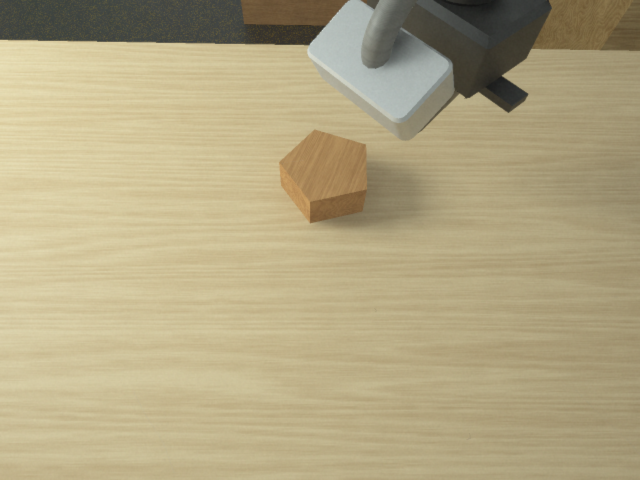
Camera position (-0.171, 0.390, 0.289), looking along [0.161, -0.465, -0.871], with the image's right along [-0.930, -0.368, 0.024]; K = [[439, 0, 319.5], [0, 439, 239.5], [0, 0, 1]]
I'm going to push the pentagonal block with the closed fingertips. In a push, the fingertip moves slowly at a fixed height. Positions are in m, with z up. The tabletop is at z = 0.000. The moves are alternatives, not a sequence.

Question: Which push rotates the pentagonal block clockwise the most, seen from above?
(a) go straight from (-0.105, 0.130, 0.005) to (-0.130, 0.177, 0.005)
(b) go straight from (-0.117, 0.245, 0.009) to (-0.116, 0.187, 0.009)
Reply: (a)

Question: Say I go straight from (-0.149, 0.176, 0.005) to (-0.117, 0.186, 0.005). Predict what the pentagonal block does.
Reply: It slides along with almost no turn.

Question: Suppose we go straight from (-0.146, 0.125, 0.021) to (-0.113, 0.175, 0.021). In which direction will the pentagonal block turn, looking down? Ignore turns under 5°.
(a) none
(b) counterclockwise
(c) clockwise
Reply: a

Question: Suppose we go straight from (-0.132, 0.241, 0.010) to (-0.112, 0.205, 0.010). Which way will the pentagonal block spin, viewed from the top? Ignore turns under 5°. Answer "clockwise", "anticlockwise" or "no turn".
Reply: no turn
